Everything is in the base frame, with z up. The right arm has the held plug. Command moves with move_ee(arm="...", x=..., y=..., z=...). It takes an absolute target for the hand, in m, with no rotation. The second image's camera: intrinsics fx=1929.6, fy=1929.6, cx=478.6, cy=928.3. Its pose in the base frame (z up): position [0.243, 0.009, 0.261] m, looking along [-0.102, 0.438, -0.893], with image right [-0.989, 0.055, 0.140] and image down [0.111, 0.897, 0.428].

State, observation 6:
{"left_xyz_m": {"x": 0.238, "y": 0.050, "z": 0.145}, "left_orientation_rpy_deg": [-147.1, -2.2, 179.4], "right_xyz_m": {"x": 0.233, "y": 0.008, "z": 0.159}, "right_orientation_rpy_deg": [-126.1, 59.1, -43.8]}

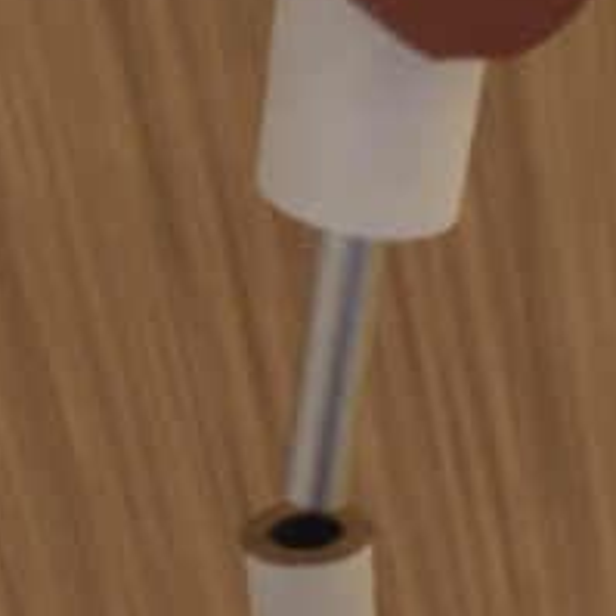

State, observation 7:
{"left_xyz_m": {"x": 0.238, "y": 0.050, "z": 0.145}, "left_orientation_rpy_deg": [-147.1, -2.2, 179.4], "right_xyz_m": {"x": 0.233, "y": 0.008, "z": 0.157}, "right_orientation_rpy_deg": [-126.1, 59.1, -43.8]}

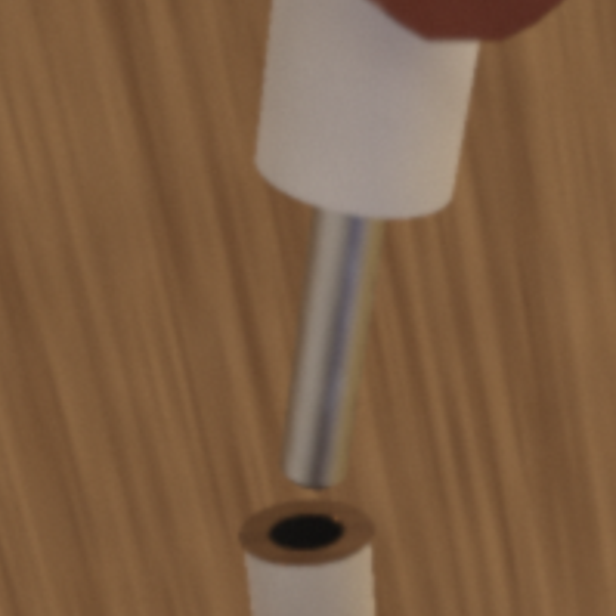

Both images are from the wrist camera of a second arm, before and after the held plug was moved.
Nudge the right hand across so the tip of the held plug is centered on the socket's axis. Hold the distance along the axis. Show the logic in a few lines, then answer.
Now at {"x": 0.233, "y": 0.008, "z": 0.157}
Move by {"x": 0.001, "y": 0.000, "z": 0.001}
x: 0.233 + 0.001 = 0.234
y: 0.008 + 0.000 = 0.008
z: 0.157 + 0.001 = 0.158
Answer: move_ee(arm="right", x=0.234, y=0.008, z=0.158)
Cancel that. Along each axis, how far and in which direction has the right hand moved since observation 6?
{"x": 0.000, "y": 0.000, "z": -0.002}
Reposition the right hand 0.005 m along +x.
move_ee(arm="right", x=0.238, y=0.008, z=0.157)
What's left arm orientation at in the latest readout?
[-147.1, -2.2, 179.4]
